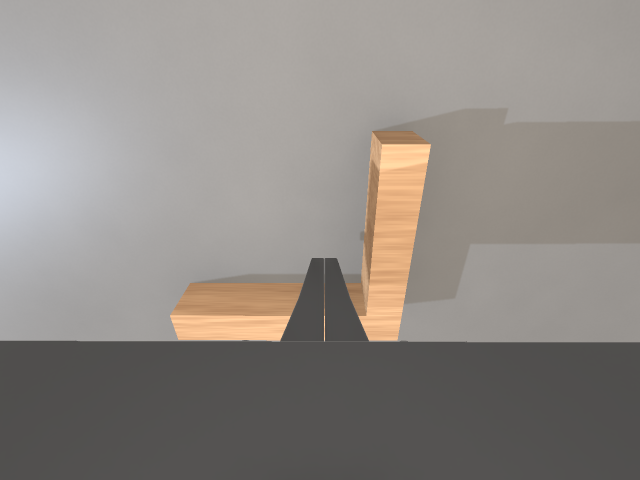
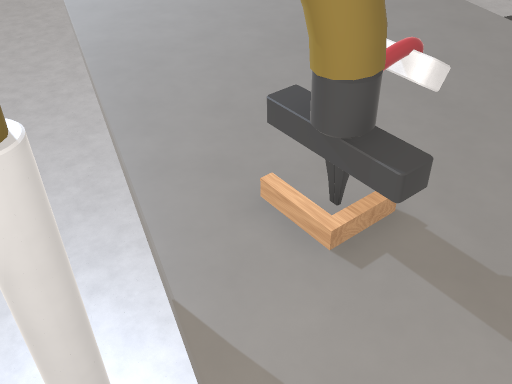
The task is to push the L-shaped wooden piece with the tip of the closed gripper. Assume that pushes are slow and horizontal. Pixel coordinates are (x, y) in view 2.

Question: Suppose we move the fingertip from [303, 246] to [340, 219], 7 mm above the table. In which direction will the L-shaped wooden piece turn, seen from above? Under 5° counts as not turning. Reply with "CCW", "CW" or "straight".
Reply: CCW
